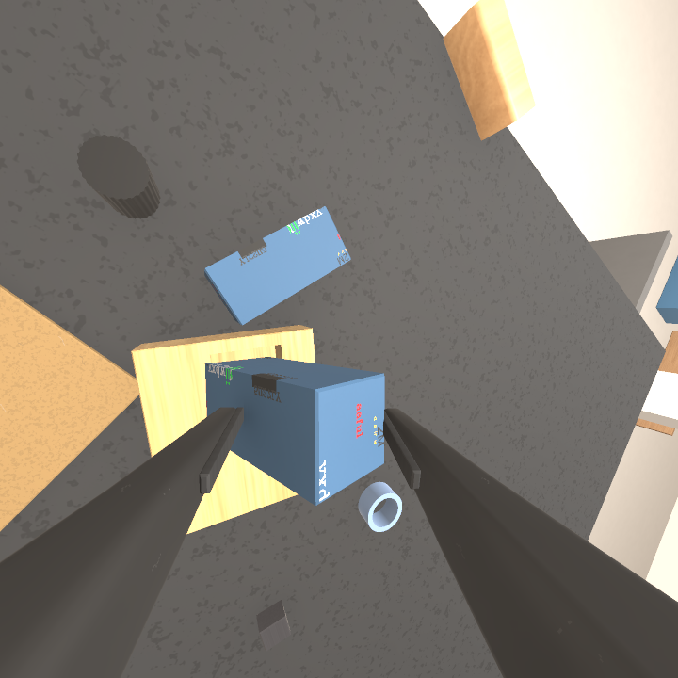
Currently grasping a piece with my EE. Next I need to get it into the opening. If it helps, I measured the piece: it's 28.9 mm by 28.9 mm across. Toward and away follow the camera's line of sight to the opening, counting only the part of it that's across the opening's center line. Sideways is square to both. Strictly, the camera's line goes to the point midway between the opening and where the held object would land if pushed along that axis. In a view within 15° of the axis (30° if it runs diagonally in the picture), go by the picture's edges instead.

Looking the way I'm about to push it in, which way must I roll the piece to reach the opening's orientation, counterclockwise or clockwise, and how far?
Counterclockwise, 6.7°.
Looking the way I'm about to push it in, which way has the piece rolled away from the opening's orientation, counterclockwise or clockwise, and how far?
Clockwise, 6.7°.
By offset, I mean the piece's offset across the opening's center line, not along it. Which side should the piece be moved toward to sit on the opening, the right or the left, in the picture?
right
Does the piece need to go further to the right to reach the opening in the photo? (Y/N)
Y
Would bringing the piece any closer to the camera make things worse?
Yes
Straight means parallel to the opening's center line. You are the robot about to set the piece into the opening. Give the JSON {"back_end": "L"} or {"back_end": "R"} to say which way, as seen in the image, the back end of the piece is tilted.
{"back_end": "R"}
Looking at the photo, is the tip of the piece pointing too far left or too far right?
It's pointing too far left.
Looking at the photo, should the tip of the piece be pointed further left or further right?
It should be pointed further right.
